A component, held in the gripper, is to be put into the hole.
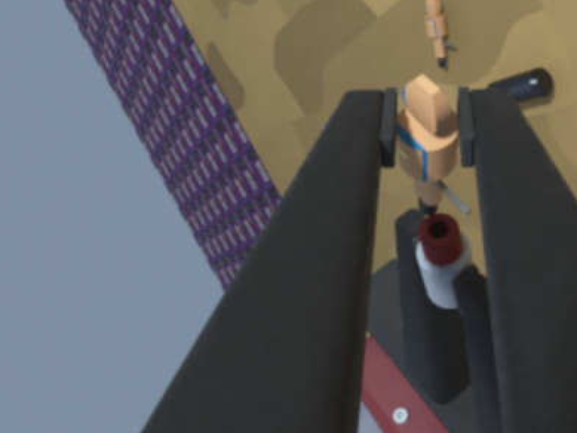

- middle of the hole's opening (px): (438, 229)
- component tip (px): (428, 207)
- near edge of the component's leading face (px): (430, 216)
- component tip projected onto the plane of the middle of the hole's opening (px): (429, 213)

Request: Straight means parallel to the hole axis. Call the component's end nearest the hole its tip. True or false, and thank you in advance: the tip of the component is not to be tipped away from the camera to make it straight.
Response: True

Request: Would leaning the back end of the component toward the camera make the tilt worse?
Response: Yes

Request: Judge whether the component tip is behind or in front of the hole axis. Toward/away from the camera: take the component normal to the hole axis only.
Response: behind

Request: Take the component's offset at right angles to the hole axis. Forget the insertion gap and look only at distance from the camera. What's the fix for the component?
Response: Move it toward the camera.

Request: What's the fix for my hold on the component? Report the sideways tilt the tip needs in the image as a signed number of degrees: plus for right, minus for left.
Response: 6°

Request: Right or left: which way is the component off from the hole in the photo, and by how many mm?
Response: Left, 0.9 mm

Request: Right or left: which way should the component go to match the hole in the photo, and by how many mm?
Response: Right, 0.9 mm
